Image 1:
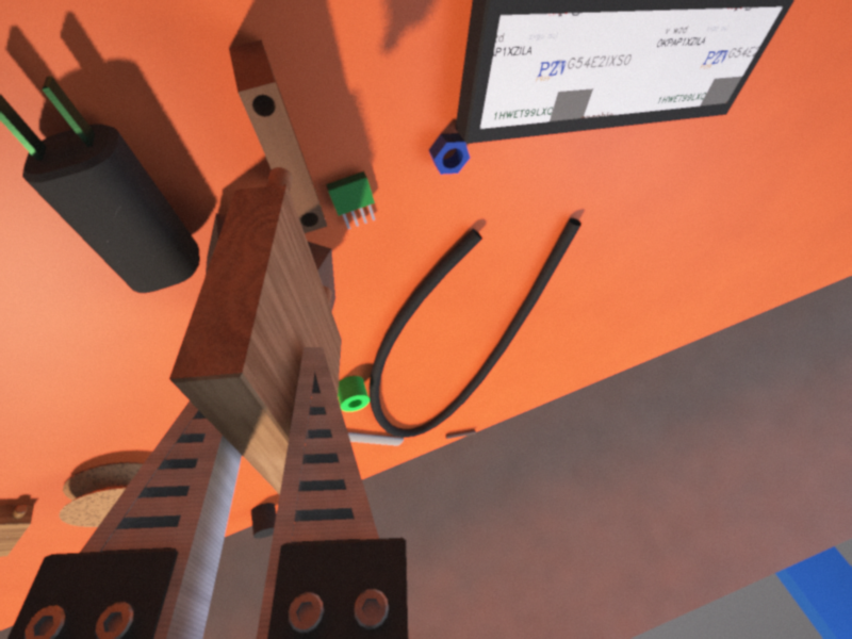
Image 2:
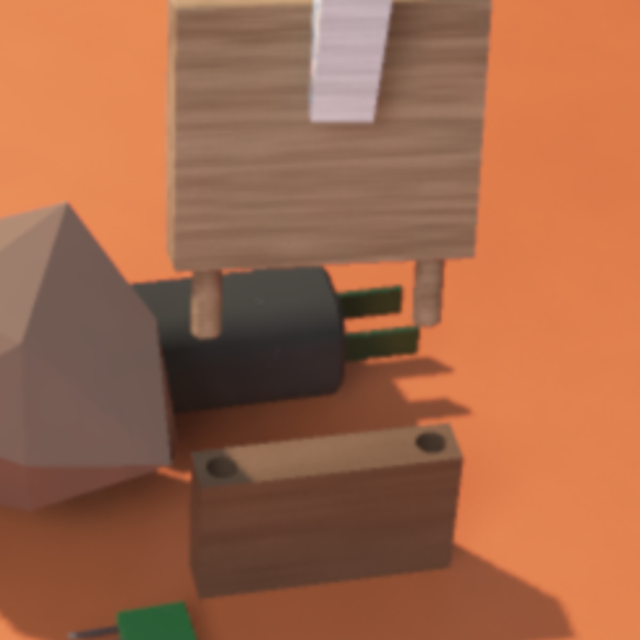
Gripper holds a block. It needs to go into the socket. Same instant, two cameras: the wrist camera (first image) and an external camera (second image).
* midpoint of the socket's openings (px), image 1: (289, 169)
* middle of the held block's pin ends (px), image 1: (304, 240)
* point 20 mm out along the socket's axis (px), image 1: (301, 211)
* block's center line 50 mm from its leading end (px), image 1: (274, 419)
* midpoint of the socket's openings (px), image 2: (327, 454)
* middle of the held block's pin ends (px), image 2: (316, 328)
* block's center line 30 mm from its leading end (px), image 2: (323, 156)
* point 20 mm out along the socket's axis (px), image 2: (333, 367)
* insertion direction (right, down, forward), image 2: [0.00, 0.74, 0.67]
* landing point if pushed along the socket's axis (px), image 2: (309, 451)
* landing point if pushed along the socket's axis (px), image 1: (287, 179)
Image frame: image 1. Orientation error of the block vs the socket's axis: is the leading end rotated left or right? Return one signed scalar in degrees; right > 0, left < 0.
16.2
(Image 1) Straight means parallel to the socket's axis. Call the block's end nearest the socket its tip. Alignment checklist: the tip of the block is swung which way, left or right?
right
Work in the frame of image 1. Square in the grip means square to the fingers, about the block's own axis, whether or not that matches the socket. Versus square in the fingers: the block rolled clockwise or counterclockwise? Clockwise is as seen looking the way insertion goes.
counterclockwise
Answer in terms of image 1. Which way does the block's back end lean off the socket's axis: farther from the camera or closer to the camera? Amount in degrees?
closer, 1.4°
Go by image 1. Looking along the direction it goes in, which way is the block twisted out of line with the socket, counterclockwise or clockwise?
It's twisted 2.3° clockwise out of line.
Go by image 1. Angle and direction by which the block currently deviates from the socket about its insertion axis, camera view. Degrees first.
2.3° clockwise
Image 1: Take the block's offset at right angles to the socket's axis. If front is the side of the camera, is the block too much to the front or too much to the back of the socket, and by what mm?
Too much to the back, 3.0 mm.
